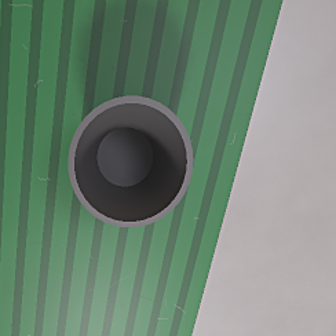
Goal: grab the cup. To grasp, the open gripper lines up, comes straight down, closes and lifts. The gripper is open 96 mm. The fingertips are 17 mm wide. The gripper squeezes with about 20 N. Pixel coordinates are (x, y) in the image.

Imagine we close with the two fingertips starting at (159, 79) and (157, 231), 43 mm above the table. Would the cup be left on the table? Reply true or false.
false
